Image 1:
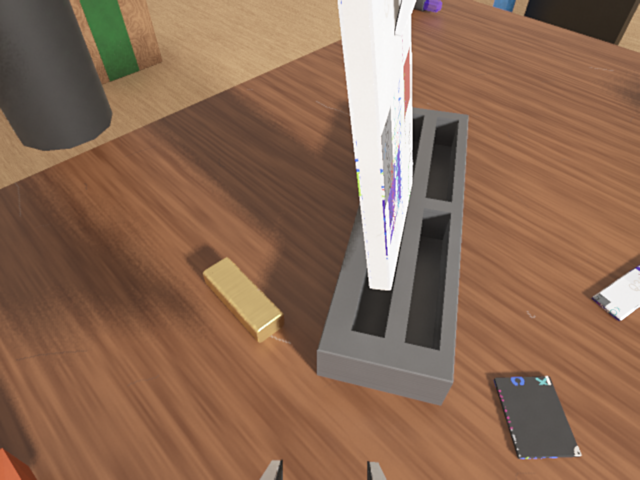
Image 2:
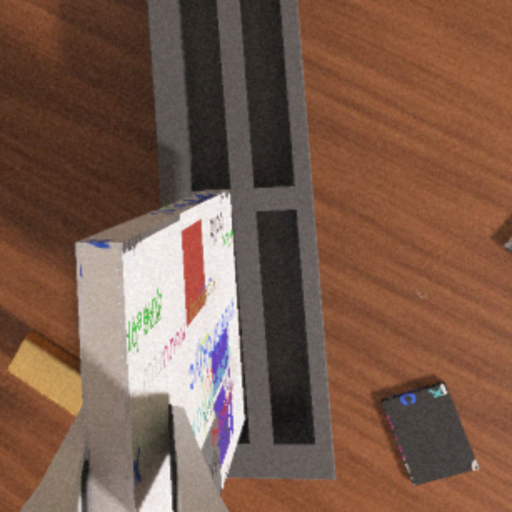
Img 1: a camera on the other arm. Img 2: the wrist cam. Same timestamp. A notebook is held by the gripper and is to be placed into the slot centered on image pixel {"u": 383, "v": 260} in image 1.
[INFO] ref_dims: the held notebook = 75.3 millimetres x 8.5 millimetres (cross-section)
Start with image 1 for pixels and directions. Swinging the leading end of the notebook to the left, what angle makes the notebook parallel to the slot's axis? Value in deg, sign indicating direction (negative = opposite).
9.7
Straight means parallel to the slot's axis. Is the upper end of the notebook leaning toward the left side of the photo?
Yes
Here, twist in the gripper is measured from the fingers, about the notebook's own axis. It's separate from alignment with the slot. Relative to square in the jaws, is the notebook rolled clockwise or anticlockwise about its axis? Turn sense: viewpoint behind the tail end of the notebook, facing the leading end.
Anticlockwise
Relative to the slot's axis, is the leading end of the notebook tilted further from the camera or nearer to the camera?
Nearer
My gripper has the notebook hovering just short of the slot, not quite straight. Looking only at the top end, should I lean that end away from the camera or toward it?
Toward the camera.
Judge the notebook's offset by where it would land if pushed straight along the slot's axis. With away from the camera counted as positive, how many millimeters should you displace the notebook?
-12 mm
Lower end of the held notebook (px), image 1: (393,227)
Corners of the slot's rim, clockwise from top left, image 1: (382,200), (408,205), (384,338), (350,330)
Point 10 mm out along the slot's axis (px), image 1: (385,246)
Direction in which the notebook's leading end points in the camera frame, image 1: [0.15, 0.72, 0.67]
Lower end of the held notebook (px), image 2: (224,302)
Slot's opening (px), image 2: (221,327)
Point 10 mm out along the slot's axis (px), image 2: (221,337)
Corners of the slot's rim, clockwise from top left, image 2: (192,214), (232,212), (250,444), (209,443)
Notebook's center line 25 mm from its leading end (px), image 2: (210,323)
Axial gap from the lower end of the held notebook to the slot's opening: 10 mm
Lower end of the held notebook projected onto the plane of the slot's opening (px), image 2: (224,293)
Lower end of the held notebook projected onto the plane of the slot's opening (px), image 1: (391,242)
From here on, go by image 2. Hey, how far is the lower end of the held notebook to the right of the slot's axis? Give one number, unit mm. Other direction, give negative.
1
